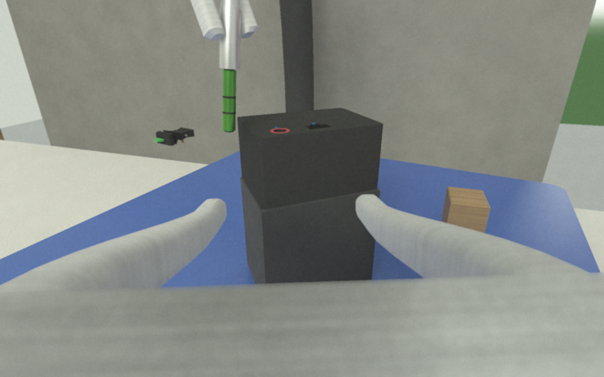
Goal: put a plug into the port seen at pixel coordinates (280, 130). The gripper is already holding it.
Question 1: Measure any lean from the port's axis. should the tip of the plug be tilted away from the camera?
yes

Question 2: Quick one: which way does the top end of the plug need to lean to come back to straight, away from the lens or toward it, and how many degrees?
Toward the lens, 4°

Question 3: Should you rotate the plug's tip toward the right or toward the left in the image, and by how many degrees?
Toward the right, 5°

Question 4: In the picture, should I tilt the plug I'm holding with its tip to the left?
No

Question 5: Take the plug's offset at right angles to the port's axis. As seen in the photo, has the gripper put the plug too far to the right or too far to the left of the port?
It has put it too far to the left.

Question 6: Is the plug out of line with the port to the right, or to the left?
left

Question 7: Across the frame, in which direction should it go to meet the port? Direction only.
right
